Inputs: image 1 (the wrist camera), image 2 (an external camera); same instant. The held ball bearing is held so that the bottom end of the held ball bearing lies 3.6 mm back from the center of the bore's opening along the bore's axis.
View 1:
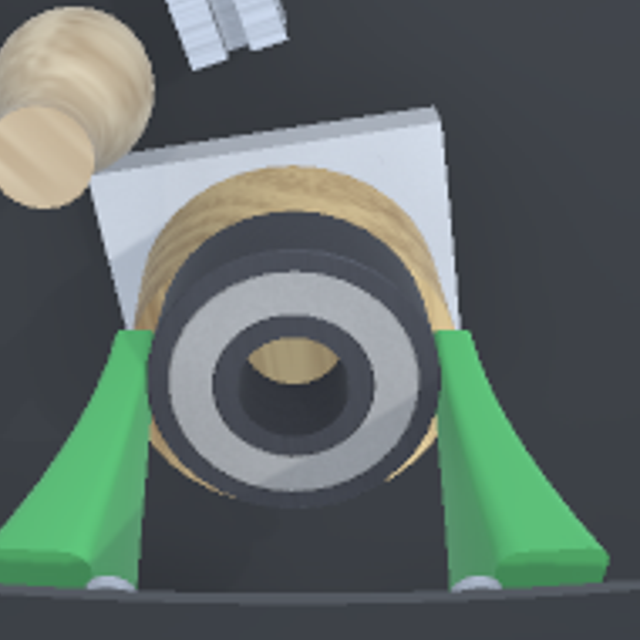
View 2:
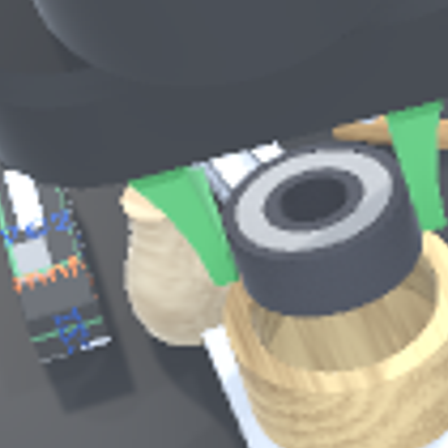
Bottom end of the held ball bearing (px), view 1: (293, 338)
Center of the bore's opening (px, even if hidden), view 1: (294, 381)
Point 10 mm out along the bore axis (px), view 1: (296, 419)
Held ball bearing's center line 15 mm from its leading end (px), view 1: (293, 386)
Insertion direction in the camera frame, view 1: [-0.03, -0.42, 0.91]
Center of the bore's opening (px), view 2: (344, 301)
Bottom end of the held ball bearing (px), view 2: (332, 256)
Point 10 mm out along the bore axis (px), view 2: (335, 268)
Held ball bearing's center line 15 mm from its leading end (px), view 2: (314, 201)
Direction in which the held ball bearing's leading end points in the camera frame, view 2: [0.13, 0.67, 0.73]
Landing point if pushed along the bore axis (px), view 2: (335, 268)
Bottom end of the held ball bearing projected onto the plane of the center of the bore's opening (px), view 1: (292, 325)

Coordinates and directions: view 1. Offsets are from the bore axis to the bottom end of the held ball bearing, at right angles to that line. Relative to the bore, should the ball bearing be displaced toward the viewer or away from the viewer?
Away from the viewer

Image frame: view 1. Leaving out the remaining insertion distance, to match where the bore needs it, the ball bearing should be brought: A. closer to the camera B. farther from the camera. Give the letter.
B

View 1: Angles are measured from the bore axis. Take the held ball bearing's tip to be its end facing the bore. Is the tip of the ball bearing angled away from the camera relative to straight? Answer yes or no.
yes

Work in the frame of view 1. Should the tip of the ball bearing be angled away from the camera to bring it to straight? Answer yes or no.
no
